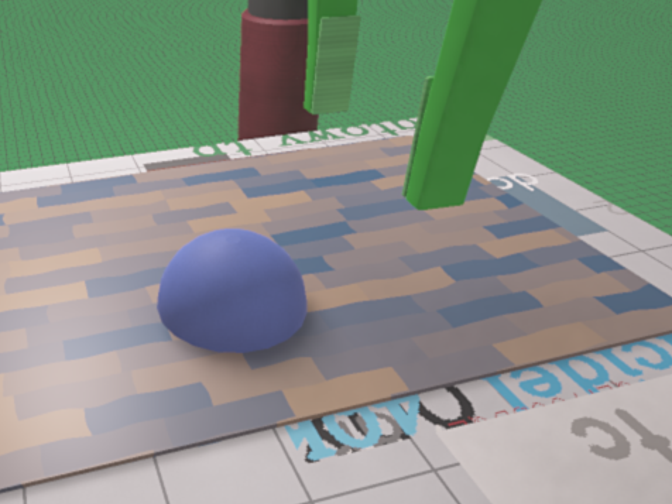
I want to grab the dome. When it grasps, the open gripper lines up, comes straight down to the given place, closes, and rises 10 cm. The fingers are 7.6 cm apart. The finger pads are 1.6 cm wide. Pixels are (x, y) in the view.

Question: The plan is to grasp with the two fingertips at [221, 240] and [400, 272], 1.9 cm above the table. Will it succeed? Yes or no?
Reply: No
